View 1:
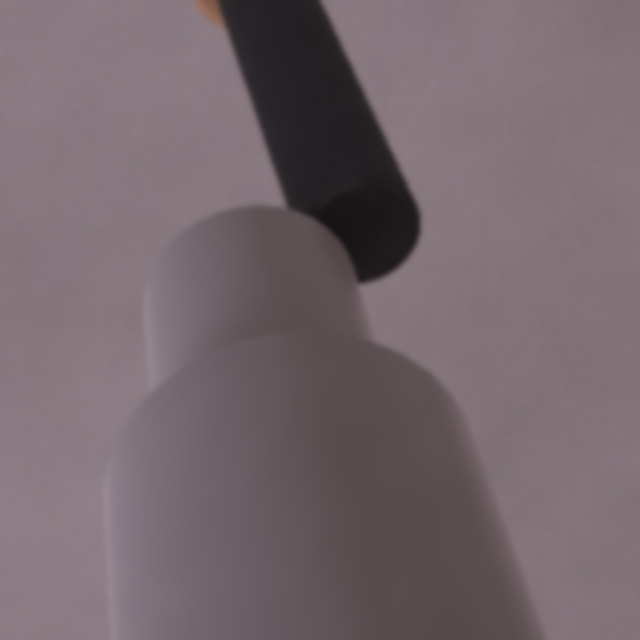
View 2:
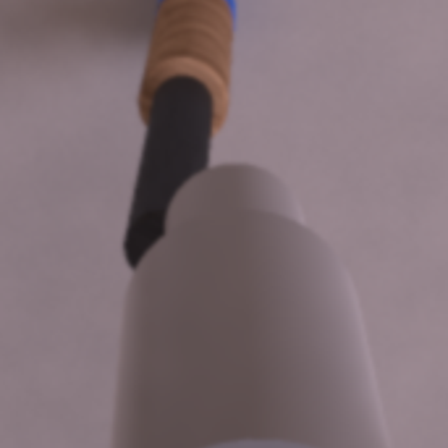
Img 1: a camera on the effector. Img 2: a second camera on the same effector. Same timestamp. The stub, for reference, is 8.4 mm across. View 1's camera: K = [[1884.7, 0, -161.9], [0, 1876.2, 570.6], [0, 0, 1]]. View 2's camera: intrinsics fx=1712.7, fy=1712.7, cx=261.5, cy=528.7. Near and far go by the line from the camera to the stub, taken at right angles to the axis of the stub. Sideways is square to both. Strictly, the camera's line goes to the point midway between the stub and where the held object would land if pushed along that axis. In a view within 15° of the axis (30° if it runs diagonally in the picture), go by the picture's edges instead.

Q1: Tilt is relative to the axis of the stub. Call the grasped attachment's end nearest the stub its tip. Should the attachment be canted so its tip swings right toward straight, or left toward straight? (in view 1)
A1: Left
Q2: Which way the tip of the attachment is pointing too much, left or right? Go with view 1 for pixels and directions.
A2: It points too much to the right.
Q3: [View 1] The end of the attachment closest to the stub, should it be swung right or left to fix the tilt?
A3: It should be swung left.
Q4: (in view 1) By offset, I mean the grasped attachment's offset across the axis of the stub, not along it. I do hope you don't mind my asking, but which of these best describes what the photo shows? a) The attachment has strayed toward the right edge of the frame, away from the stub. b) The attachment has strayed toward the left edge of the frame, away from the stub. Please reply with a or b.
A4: b
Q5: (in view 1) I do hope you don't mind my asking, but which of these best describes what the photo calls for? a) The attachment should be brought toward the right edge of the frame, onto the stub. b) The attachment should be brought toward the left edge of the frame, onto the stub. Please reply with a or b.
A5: a
